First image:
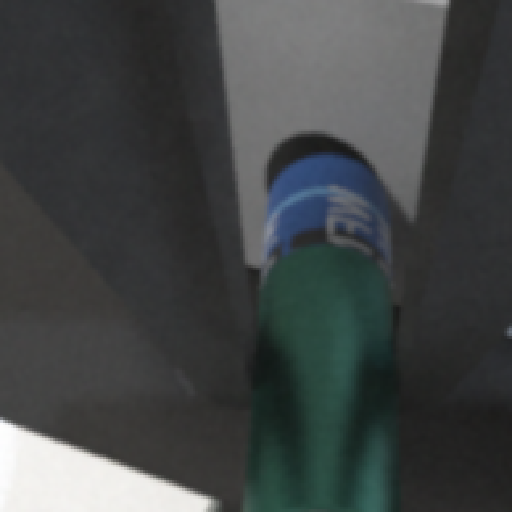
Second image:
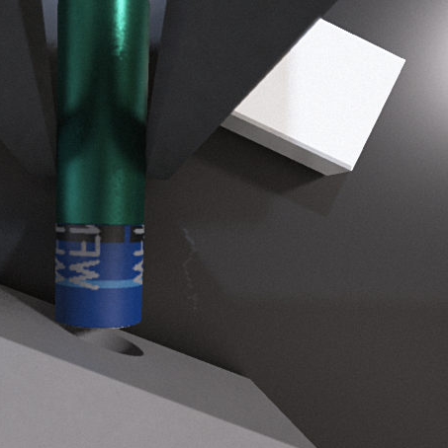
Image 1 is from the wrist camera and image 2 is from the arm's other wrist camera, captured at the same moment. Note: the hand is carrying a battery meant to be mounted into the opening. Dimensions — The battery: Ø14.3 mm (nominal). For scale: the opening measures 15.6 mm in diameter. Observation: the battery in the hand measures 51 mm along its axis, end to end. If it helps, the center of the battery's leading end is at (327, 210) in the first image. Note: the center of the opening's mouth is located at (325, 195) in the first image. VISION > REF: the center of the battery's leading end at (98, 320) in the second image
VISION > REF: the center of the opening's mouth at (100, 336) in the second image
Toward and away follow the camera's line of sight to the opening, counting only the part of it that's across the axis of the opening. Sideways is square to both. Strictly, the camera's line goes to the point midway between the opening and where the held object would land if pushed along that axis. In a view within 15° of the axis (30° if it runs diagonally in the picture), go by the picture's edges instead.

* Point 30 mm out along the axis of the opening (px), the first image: (220, 363)
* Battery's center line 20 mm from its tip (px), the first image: (325, 325)
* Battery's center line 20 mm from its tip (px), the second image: (100, 199)
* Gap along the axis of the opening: 2.4 mm
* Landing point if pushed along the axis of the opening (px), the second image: (93, 333)
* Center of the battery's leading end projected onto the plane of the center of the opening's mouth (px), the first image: (334, 198)
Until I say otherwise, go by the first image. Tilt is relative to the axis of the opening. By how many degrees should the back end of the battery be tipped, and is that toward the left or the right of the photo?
17°, toward the left.
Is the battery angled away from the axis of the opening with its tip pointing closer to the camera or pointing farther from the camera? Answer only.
Farther
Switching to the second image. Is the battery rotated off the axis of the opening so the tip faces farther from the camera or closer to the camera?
Farther
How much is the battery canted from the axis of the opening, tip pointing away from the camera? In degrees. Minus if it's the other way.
3
